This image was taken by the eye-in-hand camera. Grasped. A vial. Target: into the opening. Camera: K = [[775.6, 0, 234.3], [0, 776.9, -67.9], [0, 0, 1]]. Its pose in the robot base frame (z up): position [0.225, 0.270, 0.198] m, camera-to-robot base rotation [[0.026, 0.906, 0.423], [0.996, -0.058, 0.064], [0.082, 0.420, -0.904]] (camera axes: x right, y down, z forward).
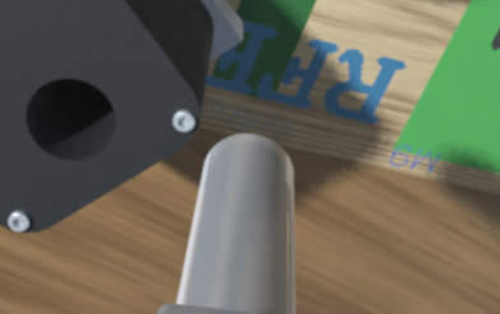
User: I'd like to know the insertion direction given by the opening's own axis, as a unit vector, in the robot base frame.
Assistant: [0.17, 0.11, -0.98]

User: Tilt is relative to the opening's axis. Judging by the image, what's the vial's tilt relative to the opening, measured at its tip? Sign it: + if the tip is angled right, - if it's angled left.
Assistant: 2°

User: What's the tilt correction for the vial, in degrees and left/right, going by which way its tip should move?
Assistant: 2° left

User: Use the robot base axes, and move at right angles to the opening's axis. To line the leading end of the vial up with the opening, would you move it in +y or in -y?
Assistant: -y

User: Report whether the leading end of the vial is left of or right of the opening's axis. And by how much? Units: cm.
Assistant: Right, 3.91 cm

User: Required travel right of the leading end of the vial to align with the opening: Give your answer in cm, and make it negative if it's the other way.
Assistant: -3.91

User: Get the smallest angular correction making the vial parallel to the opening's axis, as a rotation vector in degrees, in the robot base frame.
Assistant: [-2, 1, 0]

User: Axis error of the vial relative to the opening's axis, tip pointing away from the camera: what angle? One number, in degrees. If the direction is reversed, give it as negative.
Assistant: 1

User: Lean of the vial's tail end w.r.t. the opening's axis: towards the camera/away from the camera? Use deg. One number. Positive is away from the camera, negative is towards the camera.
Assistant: -1

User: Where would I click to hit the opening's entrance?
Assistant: (70, 120)

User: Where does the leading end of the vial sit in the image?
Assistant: (248, 172)

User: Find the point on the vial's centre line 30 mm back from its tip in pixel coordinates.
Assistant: (239, 270)

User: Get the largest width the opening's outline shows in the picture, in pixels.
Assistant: 91 px

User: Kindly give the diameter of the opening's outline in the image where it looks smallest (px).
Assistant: 80 px

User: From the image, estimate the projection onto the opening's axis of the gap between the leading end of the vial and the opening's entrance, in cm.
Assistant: 1.41 cm

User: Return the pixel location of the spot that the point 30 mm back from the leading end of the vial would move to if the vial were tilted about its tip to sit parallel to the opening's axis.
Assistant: (245, 273)

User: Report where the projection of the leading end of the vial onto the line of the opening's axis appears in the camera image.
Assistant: (54, 154)

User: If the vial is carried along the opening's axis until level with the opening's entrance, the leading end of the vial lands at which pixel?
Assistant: (249, 136)

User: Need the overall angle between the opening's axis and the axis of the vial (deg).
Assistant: 2°
